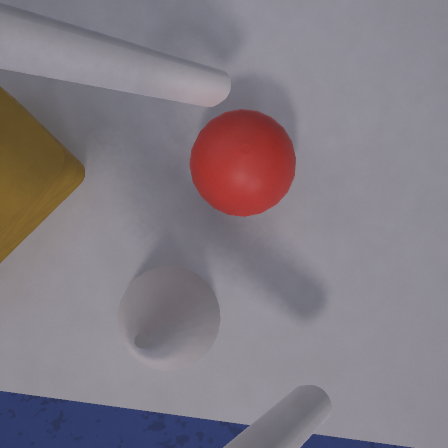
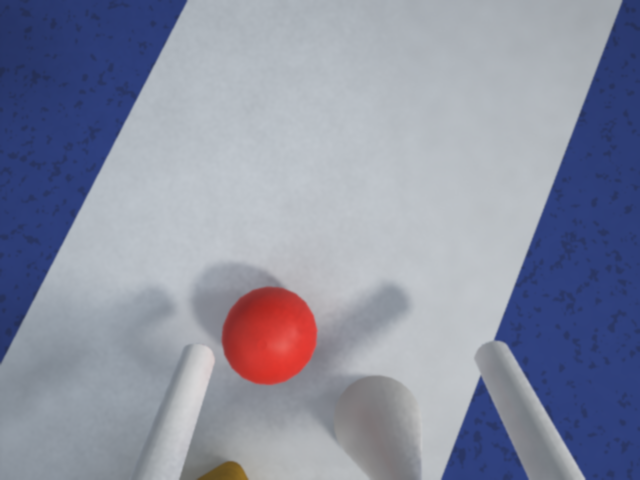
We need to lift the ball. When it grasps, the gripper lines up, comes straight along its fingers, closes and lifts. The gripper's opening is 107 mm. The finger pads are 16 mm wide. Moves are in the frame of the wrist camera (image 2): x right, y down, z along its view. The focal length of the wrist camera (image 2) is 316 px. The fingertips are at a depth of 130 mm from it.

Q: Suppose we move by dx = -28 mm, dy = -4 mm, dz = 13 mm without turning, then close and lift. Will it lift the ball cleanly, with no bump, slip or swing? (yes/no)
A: yes

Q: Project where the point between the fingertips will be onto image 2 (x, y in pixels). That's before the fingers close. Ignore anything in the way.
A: (280, 332)
